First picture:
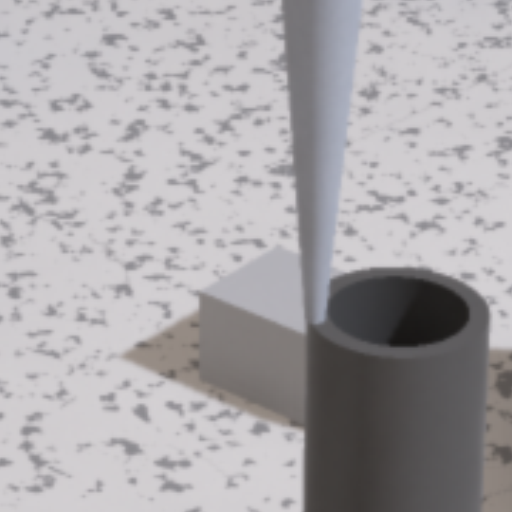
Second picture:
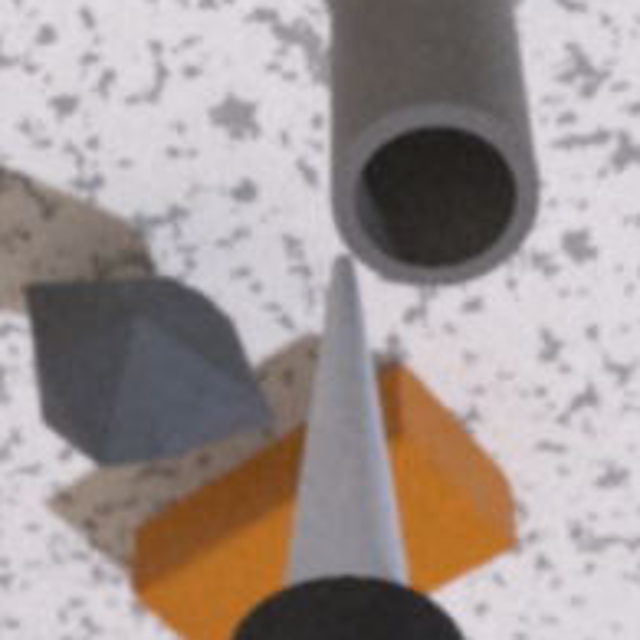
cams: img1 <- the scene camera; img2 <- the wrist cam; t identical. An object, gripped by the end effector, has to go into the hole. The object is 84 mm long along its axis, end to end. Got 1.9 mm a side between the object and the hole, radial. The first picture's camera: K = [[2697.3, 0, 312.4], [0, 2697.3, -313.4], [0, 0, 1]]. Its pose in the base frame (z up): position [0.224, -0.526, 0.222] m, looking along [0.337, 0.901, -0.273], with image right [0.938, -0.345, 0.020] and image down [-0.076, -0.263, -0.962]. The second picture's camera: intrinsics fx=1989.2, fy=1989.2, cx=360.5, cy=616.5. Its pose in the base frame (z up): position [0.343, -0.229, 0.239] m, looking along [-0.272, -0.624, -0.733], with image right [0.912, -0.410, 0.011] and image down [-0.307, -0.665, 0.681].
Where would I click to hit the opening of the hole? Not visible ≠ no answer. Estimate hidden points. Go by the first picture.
[398, 310]
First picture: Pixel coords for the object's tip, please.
[314, 318]
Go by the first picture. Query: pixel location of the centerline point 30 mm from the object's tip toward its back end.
[321, 23]
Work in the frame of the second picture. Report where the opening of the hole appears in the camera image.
[435, 199]
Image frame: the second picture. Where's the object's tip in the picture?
[343, 263]
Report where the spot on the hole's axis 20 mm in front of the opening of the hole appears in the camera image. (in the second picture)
[445, 337]
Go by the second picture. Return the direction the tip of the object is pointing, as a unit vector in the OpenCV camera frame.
[-0.01, -0.69, 0.72]
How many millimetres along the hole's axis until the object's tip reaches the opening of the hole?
1.6 mm
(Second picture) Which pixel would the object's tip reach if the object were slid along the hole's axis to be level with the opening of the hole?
[343, 252]
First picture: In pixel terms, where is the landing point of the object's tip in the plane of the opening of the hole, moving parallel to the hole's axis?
[314, 333]
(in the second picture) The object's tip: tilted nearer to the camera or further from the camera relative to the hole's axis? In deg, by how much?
Nearer, 1 deg
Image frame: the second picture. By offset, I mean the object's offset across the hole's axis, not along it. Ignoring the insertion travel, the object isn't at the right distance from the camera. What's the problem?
It's too far from the camera.
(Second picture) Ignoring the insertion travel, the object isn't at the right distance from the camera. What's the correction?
Bring it closer to the camera.
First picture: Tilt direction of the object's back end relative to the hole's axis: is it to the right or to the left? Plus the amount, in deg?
0 deg
